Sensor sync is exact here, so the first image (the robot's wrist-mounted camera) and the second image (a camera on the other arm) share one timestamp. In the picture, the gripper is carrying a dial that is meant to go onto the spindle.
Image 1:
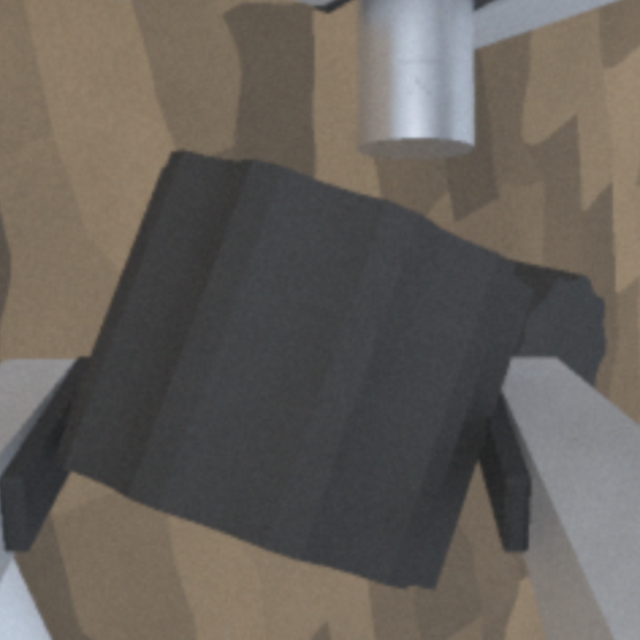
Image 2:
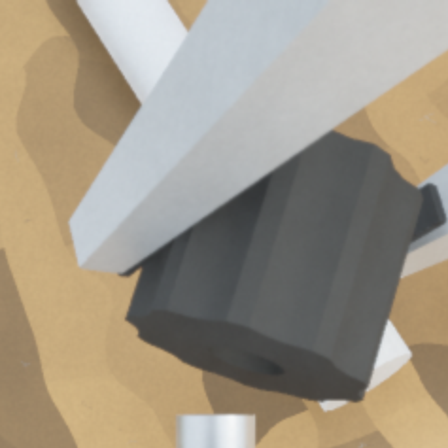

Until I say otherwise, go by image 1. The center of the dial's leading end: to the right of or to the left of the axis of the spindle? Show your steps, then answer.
Leading end at [345, 230], spindle at [415, 149]
Gap along the axis ≈ 6.0 mm
Pushed straight on, it lands at [345, 150]
Its miss has a component of 69.8 px to the left
Scale that way ≈ 13.53 px/mm
Offset = 69.8 / 13.53 = 5.2 mm
=> left
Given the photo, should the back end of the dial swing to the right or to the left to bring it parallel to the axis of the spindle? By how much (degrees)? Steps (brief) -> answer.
Leading end at [345, 230]
20 mm back along its center line: [253, 488]
If it were straight, that would be at [346, 502]
The difference has a component of 91.0 px to the left
At about 13.81 px/mm, that's 91.0 / 13.81 = 6.6 mm
Its back end leans asin(6.6 / 20) = 19° that way, so its leading end points to the right
=> right, 19°
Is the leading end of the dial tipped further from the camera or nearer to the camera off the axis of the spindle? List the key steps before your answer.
If it were straight, the dial would be seen about 84° from end-on
It's seen about 79° from end-on
Its back end leans 84 - 79 = 5° nearer to the camera, so its leading end points further from the camera
=> further
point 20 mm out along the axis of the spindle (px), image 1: [417, 420]
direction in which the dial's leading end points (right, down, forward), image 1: [0.33, -0.94, 0.13]
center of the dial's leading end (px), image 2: [246, 361]
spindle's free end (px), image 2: [215, 415]
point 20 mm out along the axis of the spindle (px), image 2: [214, 229]
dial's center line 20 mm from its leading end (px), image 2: [296, 200]
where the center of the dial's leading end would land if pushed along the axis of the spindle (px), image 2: [246, 414]
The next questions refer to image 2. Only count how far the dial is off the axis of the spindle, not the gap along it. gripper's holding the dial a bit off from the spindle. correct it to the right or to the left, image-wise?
to the left
